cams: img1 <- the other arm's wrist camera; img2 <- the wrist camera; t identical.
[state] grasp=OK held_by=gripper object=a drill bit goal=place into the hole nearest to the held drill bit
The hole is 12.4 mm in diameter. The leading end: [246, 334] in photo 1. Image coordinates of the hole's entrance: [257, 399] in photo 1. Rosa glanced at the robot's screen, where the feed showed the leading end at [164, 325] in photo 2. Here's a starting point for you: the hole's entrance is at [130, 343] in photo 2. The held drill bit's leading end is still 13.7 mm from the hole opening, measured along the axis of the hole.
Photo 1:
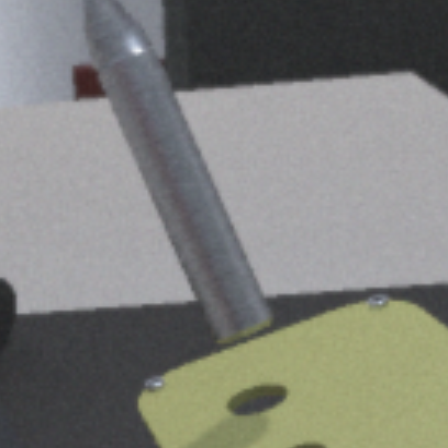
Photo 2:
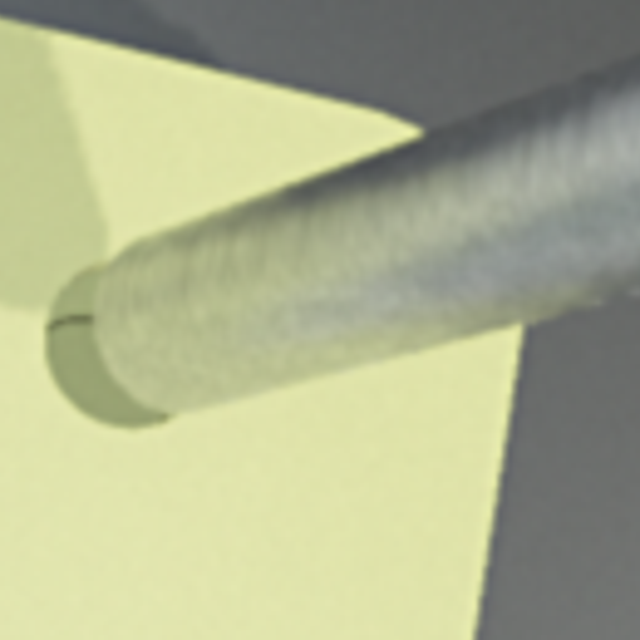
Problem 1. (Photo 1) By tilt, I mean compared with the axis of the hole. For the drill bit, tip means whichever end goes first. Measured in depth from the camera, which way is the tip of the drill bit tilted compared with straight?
Toward the camera
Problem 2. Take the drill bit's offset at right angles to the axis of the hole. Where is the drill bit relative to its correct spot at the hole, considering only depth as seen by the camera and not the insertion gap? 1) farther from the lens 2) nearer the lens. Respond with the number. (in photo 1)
1
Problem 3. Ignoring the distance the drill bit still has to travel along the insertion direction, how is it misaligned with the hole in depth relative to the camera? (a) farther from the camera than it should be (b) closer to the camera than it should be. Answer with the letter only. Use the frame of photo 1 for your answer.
a
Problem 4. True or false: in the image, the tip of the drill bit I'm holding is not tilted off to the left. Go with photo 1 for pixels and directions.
True
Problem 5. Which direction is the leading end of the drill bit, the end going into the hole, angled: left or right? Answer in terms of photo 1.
right
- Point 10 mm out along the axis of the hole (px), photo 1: [243, 354]
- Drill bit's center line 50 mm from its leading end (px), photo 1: [143, 100]
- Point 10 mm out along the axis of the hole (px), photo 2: [155, 311]
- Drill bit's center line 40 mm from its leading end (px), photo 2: [540, 206]
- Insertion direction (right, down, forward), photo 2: [-0.25, 0.32, 0.91]
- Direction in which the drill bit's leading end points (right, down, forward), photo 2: [-0.59, 0.25, 0.77]
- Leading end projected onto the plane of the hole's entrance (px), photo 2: [129, 367]
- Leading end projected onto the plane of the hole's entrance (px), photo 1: [265, 395]
